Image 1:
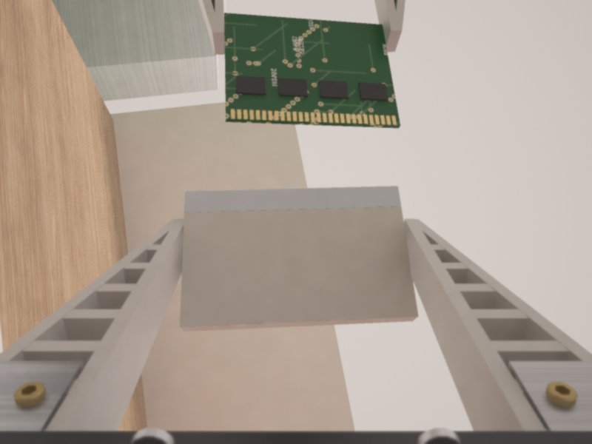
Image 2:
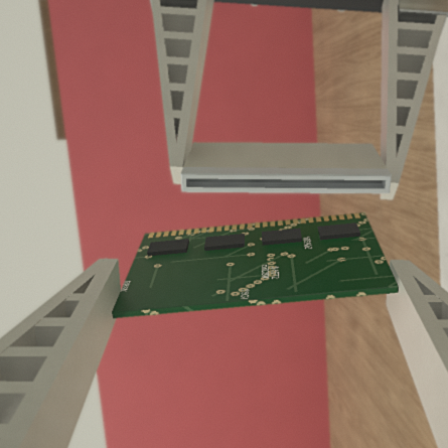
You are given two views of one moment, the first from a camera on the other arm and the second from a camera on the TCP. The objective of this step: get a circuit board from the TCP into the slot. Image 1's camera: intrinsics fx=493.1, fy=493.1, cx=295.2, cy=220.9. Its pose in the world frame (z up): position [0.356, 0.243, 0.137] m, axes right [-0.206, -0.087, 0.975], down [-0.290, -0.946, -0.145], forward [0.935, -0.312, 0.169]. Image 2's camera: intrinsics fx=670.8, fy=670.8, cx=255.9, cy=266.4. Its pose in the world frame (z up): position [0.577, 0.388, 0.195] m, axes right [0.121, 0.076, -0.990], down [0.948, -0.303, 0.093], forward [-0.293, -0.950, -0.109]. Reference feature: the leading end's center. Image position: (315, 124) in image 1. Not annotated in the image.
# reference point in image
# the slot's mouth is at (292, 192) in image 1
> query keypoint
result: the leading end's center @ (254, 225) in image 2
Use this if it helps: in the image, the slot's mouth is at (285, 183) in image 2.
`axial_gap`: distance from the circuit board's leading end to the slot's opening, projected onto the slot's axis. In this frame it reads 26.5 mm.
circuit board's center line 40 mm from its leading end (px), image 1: (306, 31)
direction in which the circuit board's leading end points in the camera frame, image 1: [0.07, 0.92, -0.40]
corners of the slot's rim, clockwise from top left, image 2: (186, 178), (385, 180), (385, 188), (186, 187)
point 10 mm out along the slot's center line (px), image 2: (286, 194)
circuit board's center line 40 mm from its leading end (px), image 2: (254, 291)
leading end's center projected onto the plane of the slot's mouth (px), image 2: (255, 194)
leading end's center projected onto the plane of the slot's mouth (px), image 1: (321, 196)
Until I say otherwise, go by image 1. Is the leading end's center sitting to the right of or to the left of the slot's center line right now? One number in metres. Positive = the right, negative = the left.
0.009
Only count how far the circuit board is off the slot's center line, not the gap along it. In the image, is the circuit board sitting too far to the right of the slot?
Yes
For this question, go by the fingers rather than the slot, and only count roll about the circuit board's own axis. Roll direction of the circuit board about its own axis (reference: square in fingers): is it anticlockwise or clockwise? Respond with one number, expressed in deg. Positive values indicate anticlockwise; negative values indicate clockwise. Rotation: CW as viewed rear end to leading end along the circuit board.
6
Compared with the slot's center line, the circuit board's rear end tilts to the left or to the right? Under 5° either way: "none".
none
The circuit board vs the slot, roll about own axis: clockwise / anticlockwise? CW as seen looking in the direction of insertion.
anticlockwise
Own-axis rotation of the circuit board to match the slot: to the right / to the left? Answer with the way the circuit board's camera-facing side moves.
left
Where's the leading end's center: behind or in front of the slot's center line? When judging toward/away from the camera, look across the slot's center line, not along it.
behind
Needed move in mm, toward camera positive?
4 mm
